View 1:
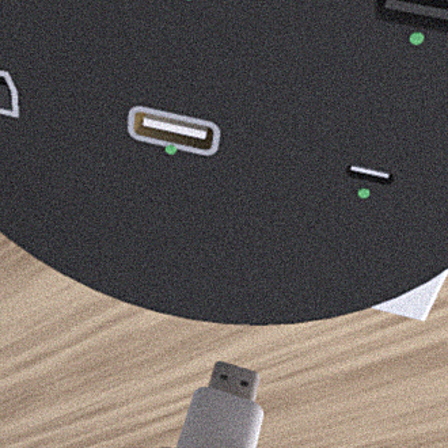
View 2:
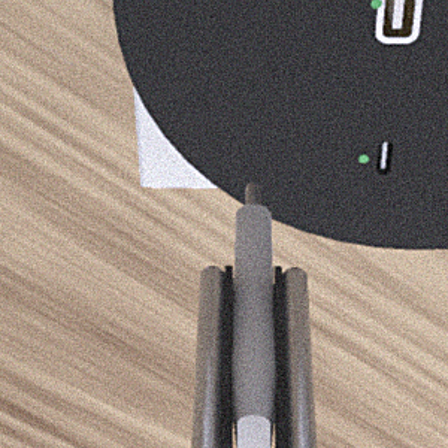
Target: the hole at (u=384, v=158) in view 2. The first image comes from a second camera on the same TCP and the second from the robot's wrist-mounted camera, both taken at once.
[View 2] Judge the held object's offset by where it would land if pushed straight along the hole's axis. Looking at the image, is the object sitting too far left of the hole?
Yes
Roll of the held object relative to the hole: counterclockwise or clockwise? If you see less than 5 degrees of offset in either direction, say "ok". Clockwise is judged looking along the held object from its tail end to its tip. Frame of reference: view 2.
ok
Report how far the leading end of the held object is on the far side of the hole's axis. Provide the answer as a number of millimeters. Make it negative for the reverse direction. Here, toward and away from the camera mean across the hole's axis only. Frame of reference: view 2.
-18.8
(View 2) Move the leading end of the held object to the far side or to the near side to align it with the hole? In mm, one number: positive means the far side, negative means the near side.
18.8
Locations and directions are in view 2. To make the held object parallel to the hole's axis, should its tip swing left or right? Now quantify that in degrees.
0 degrees
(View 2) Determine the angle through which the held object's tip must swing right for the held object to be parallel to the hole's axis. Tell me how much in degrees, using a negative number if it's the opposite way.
0
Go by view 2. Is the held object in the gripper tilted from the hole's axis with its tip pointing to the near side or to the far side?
Far side
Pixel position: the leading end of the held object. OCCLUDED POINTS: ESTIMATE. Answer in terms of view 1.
(237, 369)
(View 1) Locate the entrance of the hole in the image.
(369, 174)
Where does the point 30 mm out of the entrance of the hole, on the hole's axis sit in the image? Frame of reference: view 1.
(362, 298)
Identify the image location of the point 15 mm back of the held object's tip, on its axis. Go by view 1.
(217, 443)
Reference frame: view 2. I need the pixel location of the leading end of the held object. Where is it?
(253, 201)
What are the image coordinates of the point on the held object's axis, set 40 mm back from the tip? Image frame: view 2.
(253, 431)
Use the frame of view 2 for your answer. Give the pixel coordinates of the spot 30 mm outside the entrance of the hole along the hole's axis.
(410, 277)
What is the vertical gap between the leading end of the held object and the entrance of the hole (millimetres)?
28.7 mm
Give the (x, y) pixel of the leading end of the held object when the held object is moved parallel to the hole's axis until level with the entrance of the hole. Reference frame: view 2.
(253, 95)
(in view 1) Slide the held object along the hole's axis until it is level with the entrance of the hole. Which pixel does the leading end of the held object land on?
(261, 256)
